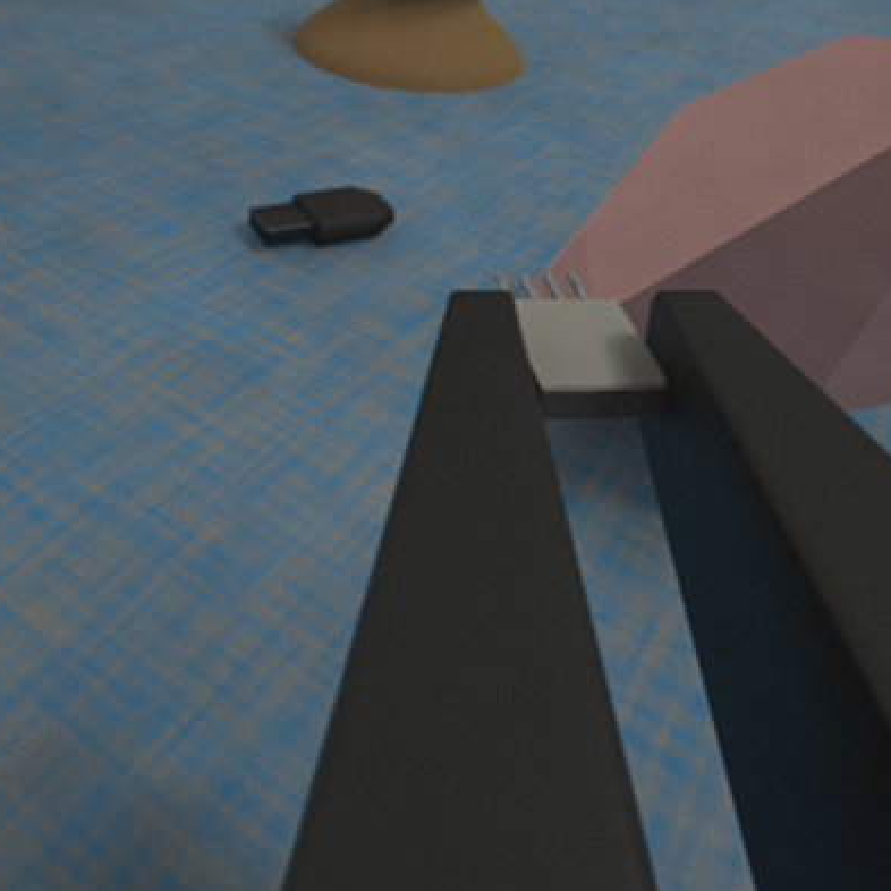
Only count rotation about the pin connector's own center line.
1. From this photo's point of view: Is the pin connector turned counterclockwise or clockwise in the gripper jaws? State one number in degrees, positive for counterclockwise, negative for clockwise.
-7
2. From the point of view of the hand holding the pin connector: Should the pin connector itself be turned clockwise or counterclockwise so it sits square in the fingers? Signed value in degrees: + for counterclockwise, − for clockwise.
7
